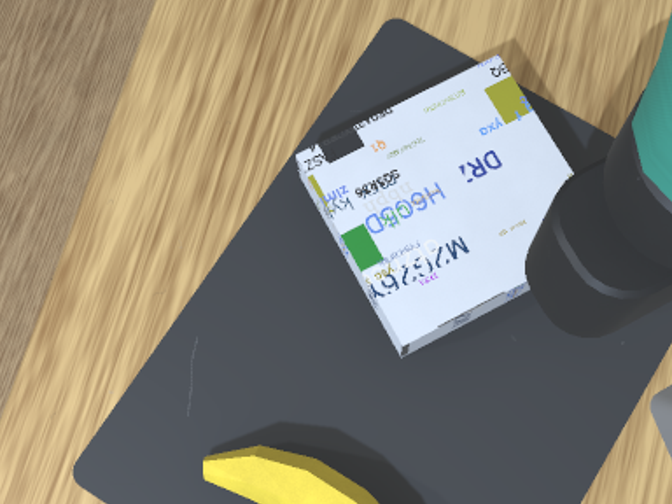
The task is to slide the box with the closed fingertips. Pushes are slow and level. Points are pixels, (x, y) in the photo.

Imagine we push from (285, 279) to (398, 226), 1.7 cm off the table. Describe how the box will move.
It slides along with almost no turn.
